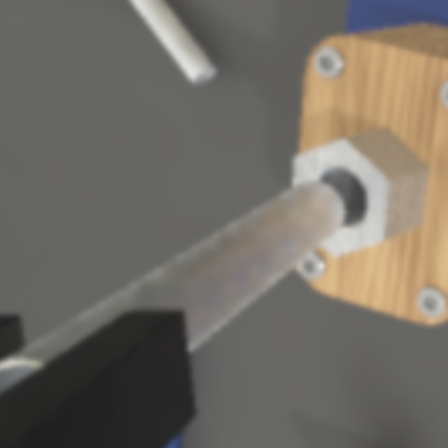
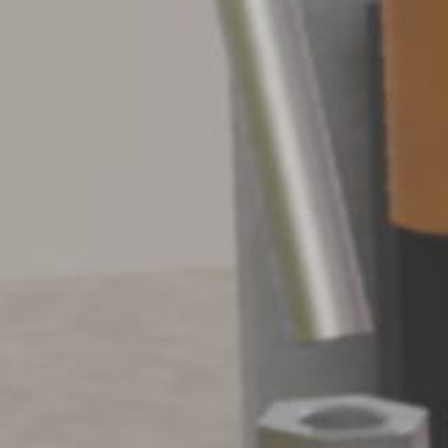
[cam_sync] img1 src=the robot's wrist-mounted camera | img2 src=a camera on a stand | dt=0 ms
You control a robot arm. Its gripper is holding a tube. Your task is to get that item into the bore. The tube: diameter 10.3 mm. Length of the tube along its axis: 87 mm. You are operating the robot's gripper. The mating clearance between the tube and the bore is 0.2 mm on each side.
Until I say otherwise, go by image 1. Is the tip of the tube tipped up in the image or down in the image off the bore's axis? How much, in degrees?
6 deg up

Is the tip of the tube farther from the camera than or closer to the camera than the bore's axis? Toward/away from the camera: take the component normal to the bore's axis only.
closer

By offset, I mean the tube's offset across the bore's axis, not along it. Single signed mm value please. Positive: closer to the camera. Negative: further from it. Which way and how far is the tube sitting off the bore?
1.7

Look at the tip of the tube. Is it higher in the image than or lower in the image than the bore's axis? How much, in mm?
0.5 mm lower

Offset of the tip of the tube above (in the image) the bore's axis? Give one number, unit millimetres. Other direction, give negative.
-0.5

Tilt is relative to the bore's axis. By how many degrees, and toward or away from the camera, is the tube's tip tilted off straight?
19 degrees, away from the camera.
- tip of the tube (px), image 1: x=313, y=211
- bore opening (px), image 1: x=339, y=198
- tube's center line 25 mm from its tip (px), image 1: x=260, y=248
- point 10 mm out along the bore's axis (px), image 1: x=302, y=211
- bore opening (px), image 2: x=341, y=417
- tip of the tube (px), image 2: x=331, y=339
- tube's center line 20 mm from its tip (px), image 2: x=296, y=185
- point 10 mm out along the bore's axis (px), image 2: x=339, y=339
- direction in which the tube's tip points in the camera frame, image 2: [0.16, 0.96, -0.22]
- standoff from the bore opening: 9.6 mm
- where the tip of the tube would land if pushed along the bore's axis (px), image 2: x=333, y=414
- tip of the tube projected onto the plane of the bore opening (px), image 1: x=347, y=198

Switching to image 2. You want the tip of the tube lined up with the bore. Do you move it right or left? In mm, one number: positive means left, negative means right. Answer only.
-1.0

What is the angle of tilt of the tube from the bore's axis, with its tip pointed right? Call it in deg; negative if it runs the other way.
10

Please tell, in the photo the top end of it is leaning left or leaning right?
left
